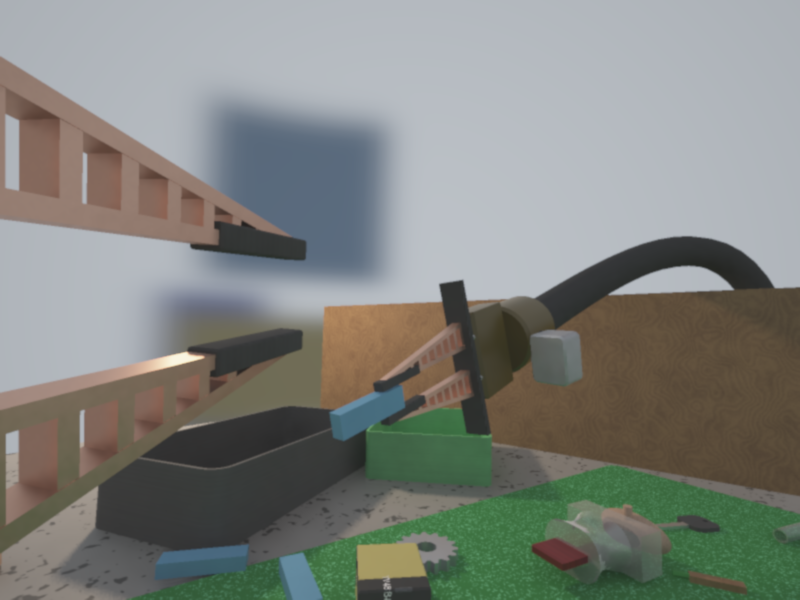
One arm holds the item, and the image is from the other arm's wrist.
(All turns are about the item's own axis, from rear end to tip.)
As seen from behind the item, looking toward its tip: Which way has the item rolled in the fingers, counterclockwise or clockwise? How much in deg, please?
5° counterclockwise
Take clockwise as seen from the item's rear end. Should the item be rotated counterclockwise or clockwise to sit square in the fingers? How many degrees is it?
5° clockwise
